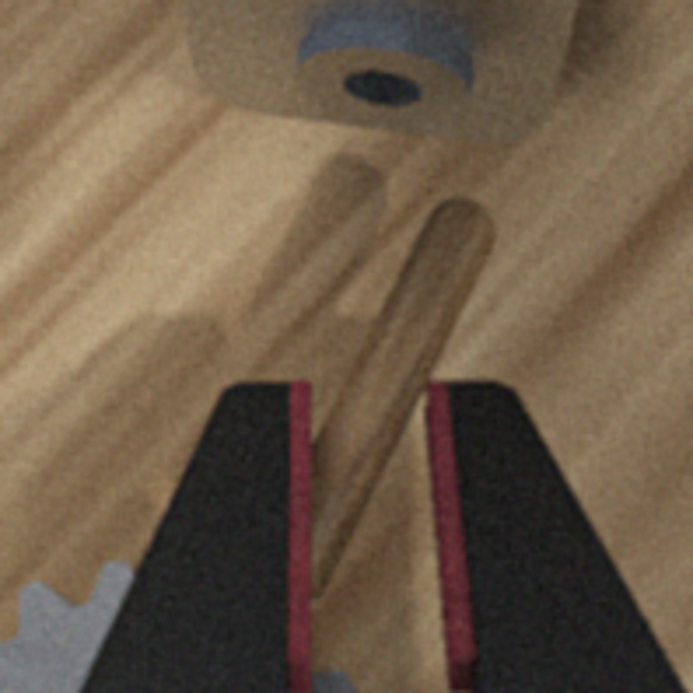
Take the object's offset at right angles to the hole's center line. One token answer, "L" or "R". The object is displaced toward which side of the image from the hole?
R
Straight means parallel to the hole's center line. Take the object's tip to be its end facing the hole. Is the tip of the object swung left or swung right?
It's swung right.
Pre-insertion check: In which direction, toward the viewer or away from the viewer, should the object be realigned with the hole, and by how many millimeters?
Toward the viewer, 7.8 mm
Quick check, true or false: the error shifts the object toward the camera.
False
